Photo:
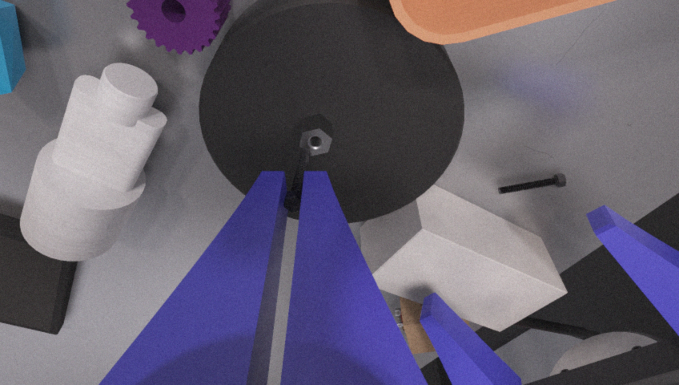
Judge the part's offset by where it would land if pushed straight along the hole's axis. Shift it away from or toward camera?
Toward
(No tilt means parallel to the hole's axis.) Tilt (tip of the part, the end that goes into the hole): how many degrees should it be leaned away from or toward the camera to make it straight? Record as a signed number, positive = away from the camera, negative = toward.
-5°
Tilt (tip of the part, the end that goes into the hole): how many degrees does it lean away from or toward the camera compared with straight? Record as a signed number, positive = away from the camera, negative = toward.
5°
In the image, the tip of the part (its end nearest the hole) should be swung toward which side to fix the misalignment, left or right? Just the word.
left
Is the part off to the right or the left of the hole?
It's off to the left.
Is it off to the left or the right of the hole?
left
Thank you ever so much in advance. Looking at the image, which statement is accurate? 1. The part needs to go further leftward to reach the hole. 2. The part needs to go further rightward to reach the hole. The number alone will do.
2
